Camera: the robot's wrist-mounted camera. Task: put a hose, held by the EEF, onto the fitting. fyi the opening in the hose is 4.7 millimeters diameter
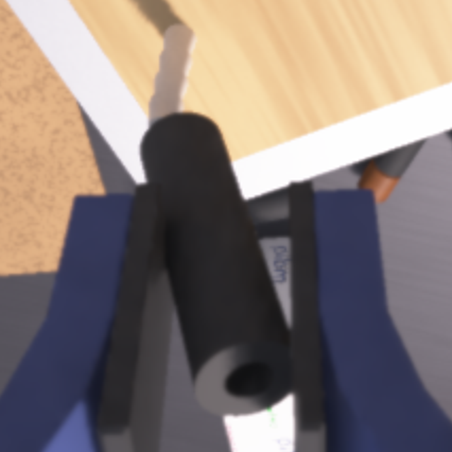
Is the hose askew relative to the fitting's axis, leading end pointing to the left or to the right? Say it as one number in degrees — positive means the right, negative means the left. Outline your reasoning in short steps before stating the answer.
Leading end at [181, 145]
30 mm back along its center line: [234, 328]
If it were straight, that would be at [147, 338]
The difference has a component of 83.5 px to the right
At about 10.61 px/mm, that's 83.5 / 10.61 = 7.9 mm
Its back end leans asin(7.9 / 30) = 15° that way, so its leading end points to the left
Final answer: -15
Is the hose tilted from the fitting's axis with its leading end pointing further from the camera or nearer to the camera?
Further
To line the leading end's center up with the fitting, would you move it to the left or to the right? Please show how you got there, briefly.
Leading end at [181, 145], fitting at [161, 128]
Gap along the axis ≈ 3.6 mm
Pushed straight on, it lands at [184, 127]
Its miss has a component of 22.2 px to the right
Scale that way ≈ 8.44 px/mm
Offset = 22.2 / 8.44 = 2.6 mm
Final answer: Left
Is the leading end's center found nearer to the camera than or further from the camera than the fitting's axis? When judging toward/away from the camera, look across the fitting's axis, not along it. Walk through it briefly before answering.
Leading end at [181, 145], fitting at [161, 128]
Gap along the axis ≈ 3.6 mm
Pushed straight on, it lands at [184, 127]
Its miss has a component of 5.5 px nearer to the camera
Scale that way ≈ 6.69 px/mm
Offset = 5.5 / 6.69 = 0.8 mm
Final answer: Nearer
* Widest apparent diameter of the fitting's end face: 28 px
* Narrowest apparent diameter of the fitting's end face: 22 px
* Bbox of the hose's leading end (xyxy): [139, 110, 222, 179]
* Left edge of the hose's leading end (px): [139, 143]
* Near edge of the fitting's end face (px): [163, 117]
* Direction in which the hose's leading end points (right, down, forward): [-0.25, -0.59, 0.77]
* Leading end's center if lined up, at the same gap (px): [157, 146]
